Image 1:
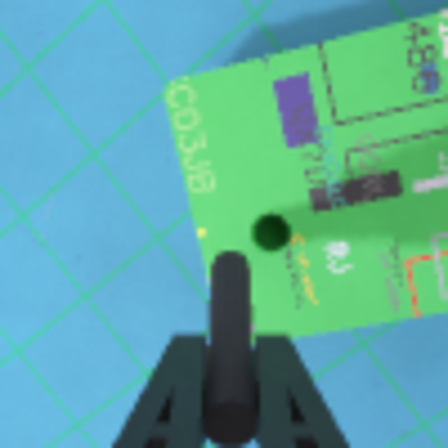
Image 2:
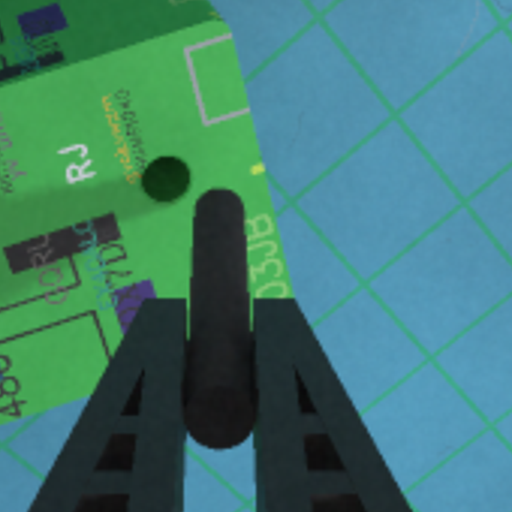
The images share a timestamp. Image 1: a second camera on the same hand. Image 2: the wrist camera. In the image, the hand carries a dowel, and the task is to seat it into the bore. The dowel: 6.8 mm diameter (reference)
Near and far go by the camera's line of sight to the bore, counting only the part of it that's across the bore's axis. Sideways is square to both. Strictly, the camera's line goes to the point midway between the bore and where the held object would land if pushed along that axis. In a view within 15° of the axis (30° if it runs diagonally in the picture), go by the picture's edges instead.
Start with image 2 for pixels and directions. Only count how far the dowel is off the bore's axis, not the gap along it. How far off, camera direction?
1 mm too close to the camera.
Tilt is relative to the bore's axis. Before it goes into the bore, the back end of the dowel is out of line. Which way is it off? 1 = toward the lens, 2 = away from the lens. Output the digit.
1
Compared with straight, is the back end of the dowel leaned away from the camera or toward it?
Toward the camera
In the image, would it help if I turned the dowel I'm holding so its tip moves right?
No
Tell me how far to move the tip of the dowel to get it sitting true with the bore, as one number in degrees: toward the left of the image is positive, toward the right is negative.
9.2°
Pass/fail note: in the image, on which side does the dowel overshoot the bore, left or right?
Right
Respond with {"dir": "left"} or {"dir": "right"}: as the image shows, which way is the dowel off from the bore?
{"dir": "right"}
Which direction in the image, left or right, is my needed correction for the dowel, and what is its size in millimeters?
Left, 4 mm
